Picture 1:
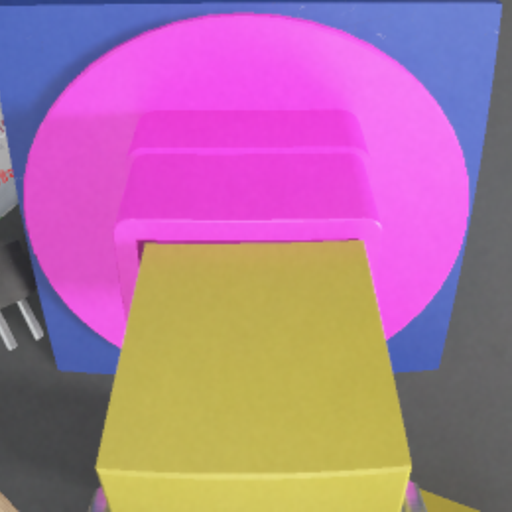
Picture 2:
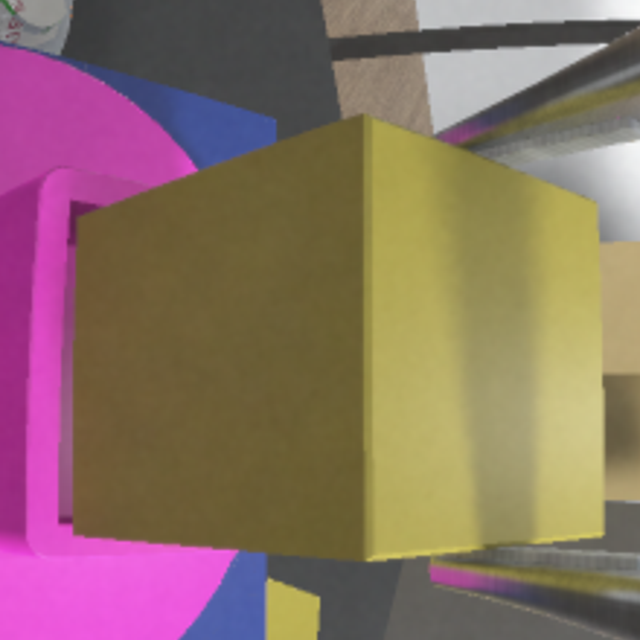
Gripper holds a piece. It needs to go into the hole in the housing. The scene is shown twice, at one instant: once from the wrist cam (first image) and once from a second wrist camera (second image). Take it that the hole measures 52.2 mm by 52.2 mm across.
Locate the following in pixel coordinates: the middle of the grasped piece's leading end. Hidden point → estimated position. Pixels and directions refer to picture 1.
(256, 320)
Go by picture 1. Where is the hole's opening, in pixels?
(248, 320)
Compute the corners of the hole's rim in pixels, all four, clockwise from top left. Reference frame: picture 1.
(136, 239), (359, 238), (343, 383), (155, 384)
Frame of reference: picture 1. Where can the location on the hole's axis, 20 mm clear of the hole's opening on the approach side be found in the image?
(248, 378)
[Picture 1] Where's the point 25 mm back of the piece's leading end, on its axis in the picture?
(256, 394)
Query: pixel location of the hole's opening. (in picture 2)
(193, 371)
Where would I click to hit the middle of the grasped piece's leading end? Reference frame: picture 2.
(197, 382)
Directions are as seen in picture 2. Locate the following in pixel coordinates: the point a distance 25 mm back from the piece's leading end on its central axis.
(294, 371)
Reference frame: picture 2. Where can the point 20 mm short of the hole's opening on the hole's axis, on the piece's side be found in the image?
(266, 362)
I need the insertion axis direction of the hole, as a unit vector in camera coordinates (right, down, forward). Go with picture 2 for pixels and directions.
[-0.74, 0.00, 0.67]
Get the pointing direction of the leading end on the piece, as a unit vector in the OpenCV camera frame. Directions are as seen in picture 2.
[-0.75, 0.01, 0.66]
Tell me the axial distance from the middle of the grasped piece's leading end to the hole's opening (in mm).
0.7
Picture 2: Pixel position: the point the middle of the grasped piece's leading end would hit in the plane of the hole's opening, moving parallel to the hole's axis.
(195, 383)
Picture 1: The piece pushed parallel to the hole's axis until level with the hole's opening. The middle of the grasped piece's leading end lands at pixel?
(256, 319)
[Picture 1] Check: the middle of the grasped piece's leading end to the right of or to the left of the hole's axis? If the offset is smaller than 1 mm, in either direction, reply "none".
Right
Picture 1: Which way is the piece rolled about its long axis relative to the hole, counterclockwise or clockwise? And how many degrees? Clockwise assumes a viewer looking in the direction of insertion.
1 degree counterclockwise
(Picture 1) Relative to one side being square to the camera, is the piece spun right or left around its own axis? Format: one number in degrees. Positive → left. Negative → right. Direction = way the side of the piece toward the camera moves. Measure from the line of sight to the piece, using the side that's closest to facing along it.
1
